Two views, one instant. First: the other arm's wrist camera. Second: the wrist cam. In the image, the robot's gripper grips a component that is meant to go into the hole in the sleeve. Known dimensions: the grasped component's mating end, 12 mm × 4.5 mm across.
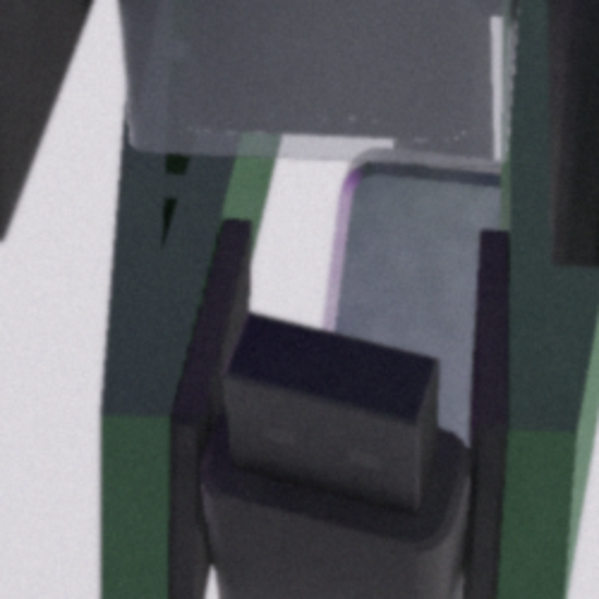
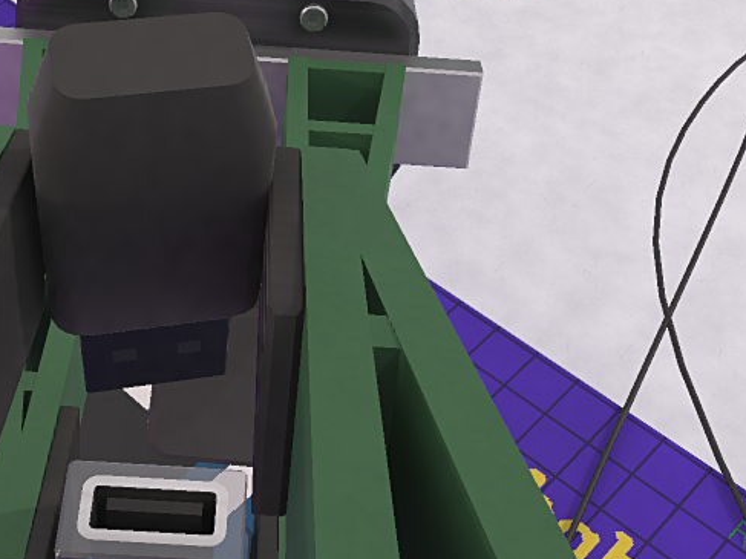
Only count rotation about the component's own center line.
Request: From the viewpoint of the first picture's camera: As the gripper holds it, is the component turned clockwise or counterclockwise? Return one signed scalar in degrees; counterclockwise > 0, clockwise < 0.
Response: -13
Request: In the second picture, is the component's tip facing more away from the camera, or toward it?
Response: away
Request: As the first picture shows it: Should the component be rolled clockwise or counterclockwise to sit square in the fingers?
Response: counterclockwise
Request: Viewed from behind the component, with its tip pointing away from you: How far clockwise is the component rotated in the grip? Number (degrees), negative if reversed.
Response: -13
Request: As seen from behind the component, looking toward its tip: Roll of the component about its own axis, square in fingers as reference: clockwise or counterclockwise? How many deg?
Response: counterclockwise, 13 degrees
